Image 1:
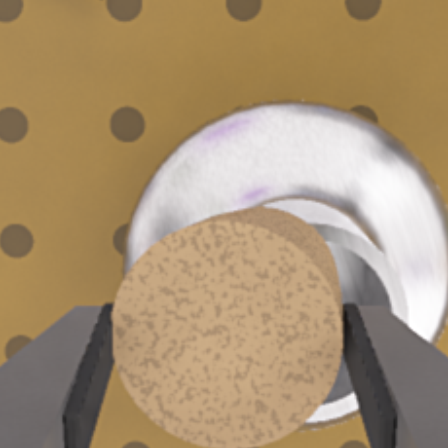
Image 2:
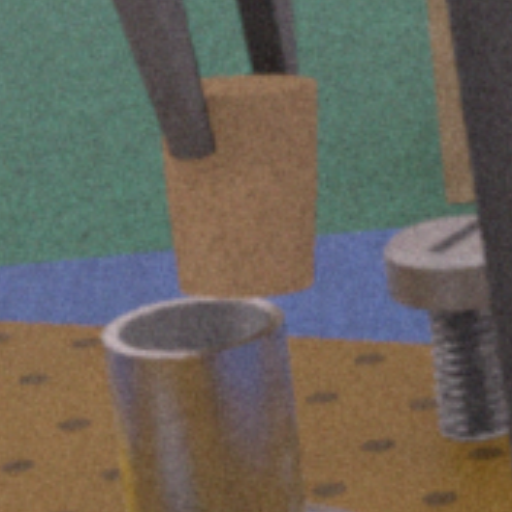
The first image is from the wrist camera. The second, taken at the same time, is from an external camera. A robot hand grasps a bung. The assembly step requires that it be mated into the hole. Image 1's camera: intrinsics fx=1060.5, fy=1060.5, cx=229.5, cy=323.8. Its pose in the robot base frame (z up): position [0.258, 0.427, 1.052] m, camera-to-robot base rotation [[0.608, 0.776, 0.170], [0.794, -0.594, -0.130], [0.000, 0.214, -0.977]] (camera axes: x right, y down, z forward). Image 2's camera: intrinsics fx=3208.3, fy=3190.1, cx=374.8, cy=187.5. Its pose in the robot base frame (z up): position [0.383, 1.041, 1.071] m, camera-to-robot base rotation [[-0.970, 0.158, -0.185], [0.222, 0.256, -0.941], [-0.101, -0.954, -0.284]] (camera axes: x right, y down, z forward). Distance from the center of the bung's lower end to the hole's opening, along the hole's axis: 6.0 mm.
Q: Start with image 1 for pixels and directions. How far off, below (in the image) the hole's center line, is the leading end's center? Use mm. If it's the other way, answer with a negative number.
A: -9
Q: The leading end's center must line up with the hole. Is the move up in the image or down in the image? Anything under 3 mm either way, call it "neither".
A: Down
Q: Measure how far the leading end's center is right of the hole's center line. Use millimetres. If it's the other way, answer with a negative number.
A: -9
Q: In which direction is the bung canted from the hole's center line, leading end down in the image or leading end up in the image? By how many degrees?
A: 0°
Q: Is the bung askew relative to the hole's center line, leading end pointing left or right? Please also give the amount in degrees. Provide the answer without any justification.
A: 8° right
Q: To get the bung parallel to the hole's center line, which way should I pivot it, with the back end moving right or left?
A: Right
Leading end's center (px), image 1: (260, 284)
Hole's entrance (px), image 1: (307, 324)
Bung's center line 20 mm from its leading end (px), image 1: (246, 306)
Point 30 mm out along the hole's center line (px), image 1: (321, 364)
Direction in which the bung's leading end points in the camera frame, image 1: [0.15, -0.21, 0.97]
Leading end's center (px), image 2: (246, 286)
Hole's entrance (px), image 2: (193, 325)
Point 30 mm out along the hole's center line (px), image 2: (176, 188)
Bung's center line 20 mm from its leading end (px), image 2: (242, 192)
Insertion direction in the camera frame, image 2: [0.10, 0.95, 0.28]
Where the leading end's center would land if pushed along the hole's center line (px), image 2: (249, 313)
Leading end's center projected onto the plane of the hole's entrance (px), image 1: (259, 278)
